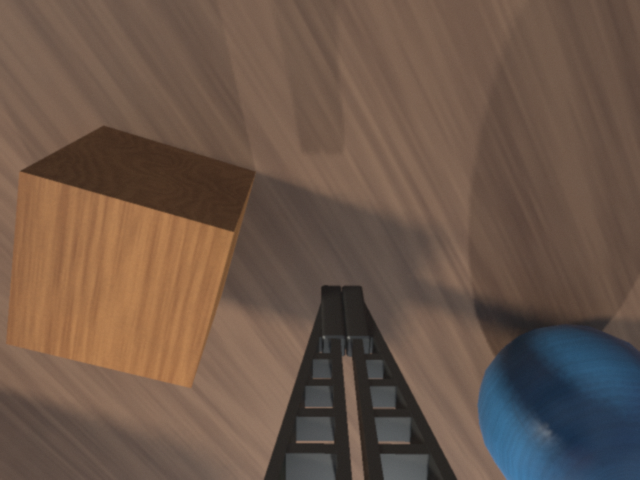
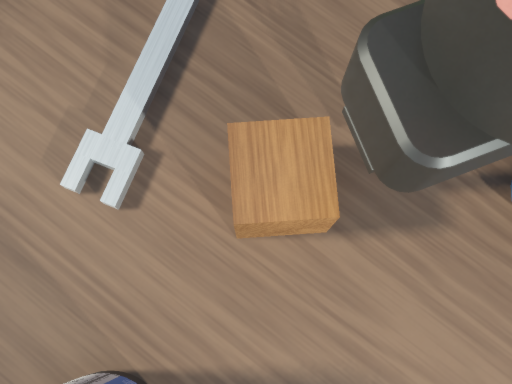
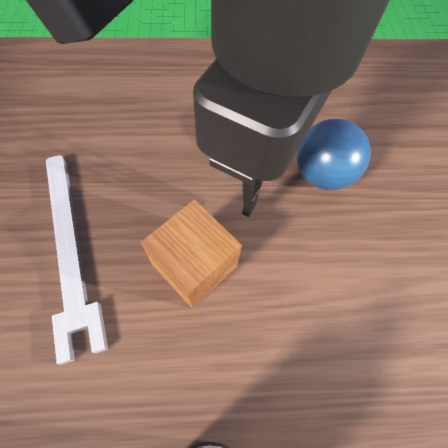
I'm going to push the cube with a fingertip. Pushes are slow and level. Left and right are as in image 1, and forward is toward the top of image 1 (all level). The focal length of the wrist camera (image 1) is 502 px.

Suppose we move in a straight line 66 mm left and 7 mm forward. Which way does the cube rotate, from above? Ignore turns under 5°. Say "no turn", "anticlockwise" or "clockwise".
clockwise
